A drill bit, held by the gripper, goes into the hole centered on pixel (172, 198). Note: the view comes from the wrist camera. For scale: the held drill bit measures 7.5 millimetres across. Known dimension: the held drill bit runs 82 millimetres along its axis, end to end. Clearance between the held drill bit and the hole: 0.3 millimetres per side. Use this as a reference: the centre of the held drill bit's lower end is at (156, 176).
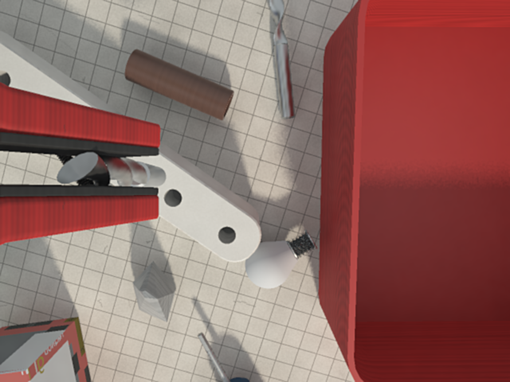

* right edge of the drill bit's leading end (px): (164, 176)
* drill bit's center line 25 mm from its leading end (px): (143, 175)
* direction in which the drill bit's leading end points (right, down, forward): [-0.10, -0.02, 0.99]
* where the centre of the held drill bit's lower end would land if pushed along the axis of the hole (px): (171, 171)

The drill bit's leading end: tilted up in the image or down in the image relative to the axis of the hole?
down

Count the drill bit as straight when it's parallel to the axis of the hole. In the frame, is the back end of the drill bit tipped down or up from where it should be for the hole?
up

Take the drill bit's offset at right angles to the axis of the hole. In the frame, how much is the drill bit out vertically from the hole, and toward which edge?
12.0 mm, toward the top edge

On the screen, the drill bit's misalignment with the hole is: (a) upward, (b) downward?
(a) upward

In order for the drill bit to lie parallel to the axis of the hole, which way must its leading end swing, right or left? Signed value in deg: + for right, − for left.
5

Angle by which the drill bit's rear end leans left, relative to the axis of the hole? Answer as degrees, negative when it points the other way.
-5
